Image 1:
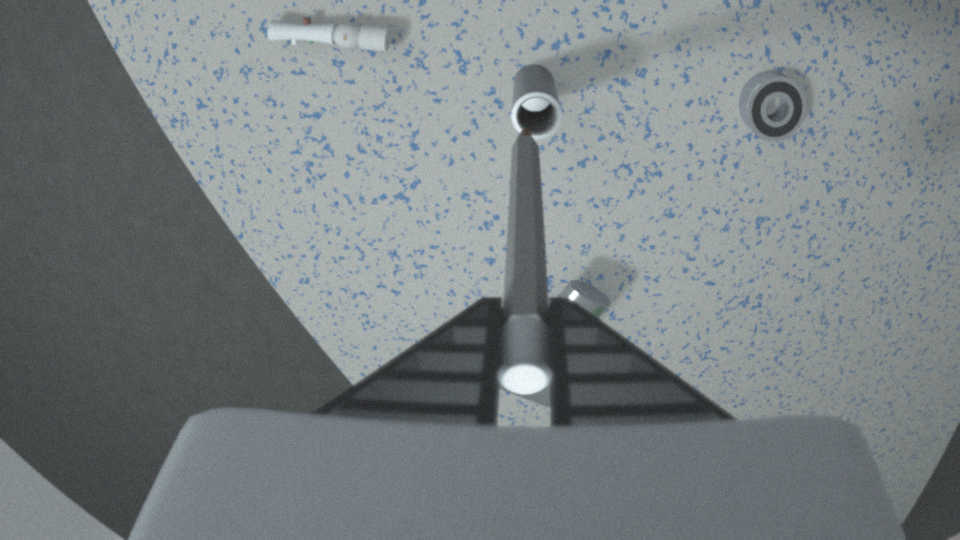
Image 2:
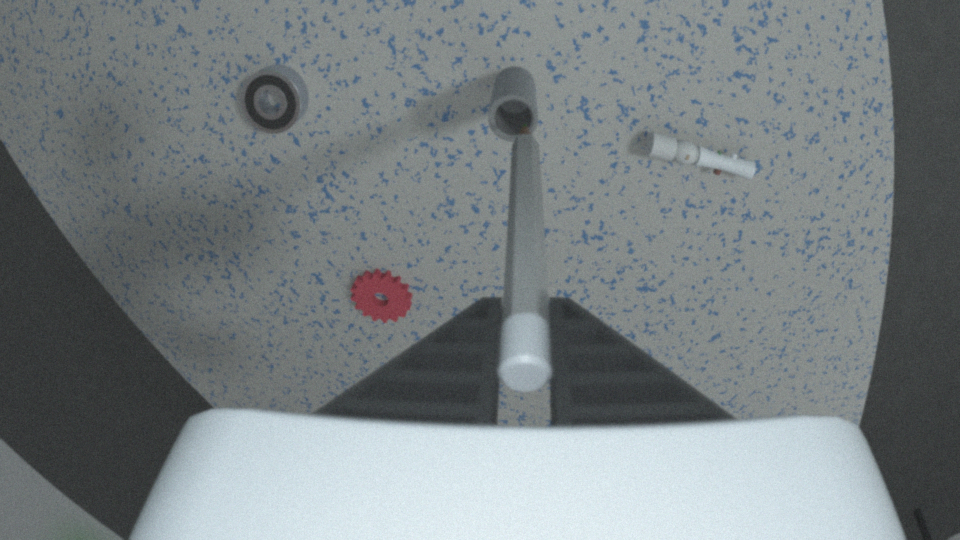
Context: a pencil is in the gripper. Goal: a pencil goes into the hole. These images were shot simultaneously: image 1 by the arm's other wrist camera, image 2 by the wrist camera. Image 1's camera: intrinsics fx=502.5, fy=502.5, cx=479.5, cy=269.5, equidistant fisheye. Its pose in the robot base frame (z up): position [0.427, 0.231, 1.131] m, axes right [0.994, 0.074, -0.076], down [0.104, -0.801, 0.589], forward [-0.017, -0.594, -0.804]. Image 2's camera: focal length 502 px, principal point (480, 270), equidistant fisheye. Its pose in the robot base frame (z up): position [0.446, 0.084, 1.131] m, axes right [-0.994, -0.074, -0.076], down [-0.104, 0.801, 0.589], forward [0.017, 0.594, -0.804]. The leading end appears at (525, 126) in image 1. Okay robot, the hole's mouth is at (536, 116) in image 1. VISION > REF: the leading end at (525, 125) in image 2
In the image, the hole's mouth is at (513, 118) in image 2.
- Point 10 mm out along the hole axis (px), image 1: (537, 123)
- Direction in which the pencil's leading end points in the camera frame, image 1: [0.08, -0.59, 0.80]
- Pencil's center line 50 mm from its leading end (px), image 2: (525, 173)
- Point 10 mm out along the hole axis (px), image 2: (512, 126)
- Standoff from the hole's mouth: 11 mm
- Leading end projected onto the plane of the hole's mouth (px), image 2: (524, 116)
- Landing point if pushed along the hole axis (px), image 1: (524, 118)
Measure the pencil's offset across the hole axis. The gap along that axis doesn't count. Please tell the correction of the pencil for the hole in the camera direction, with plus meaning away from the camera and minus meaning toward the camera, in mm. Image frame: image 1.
-1 mm
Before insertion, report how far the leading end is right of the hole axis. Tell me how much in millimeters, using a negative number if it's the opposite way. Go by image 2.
5
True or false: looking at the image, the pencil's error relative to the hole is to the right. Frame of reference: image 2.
True
